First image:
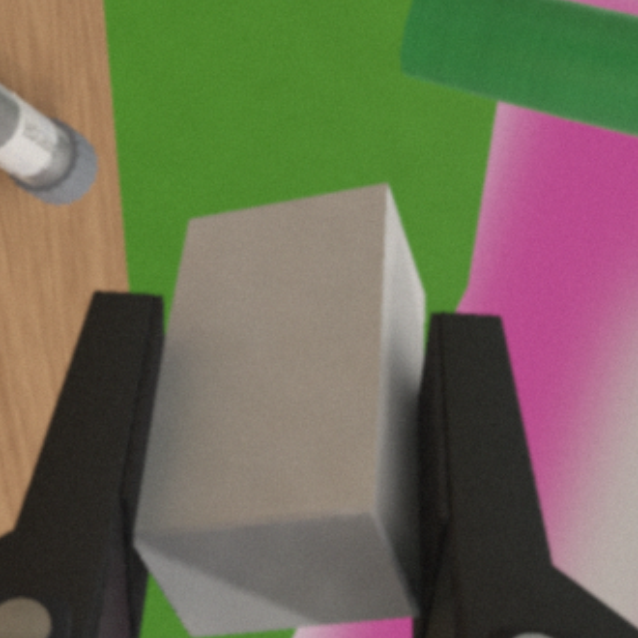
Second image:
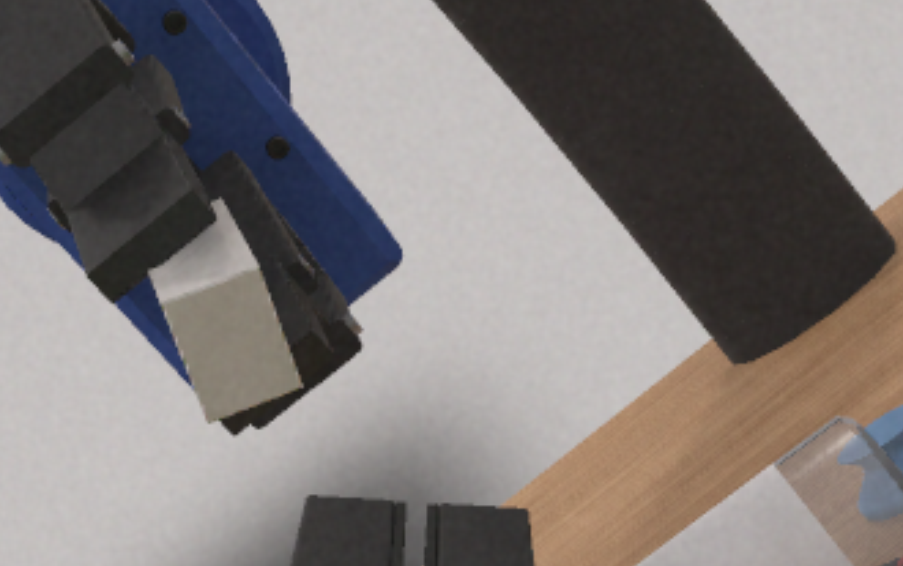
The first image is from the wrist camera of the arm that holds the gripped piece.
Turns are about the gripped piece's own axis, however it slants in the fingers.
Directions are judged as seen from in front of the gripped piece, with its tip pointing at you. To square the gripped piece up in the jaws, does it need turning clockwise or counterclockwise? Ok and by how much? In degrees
Counterclockwise, 19.4°
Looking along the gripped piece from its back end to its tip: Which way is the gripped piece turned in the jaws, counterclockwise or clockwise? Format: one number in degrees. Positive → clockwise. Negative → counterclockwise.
-19.4
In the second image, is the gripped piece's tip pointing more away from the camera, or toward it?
Toward
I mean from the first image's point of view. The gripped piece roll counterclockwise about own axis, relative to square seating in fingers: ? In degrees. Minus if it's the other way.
19.4
